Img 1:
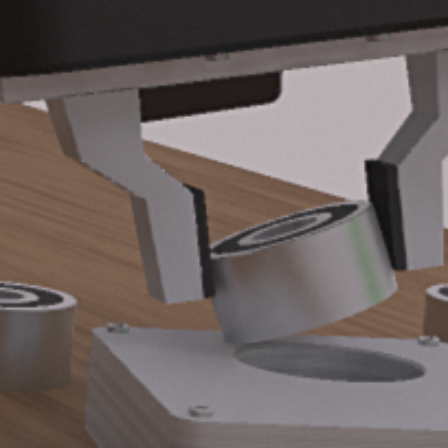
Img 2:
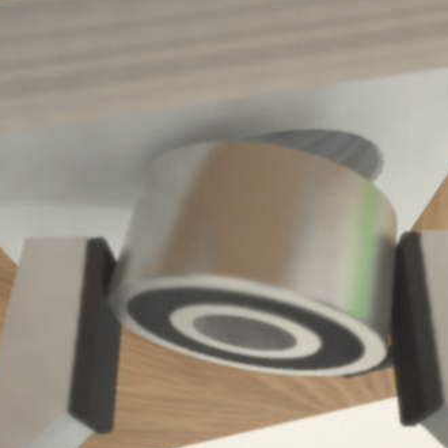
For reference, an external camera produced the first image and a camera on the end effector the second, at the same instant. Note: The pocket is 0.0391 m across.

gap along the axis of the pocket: 8.3 mm
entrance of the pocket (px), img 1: x=329, y=362
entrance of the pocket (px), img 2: x=267, y=189
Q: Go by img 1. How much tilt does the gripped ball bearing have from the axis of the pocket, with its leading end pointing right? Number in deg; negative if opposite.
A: +21.6
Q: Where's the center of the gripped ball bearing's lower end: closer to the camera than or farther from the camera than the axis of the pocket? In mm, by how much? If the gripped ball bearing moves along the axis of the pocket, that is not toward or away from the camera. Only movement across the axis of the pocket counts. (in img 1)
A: farther, 9.9 mm
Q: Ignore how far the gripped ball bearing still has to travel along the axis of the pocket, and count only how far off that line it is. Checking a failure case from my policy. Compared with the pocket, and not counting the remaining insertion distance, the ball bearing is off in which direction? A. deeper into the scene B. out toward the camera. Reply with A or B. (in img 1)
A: A
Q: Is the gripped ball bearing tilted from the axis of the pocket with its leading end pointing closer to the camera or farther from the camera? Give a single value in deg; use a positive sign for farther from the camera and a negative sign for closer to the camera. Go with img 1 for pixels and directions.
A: +1.3
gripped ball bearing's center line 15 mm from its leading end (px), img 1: x=289, y=244
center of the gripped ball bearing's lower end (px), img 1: x=310, y=312
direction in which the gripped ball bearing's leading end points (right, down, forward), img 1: [0.29, 0.95, 0.04]
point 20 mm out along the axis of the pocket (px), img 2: x=292, y=304
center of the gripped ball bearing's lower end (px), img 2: x=267, y=212
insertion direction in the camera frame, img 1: [-0.08, 1.00, 0.04]
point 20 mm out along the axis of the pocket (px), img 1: x=337, y=266
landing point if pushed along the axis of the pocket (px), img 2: x=257, y=163
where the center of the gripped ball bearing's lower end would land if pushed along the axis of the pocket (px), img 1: x=307, y=351
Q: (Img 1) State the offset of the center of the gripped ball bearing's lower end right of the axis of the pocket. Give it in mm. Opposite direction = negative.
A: -4.9
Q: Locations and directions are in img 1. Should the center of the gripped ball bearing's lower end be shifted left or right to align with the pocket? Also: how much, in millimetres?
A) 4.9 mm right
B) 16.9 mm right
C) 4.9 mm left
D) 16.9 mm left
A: A
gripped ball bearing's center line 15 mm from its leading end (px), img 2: x=249, y=308
